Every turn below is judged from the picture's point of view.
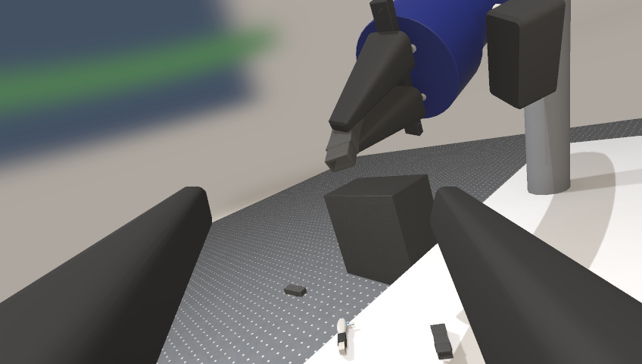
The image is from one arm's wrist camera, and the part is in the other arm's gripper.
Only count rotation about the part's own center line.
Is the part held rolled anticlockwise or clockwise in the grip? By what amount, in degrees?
anticlockwise, 10°
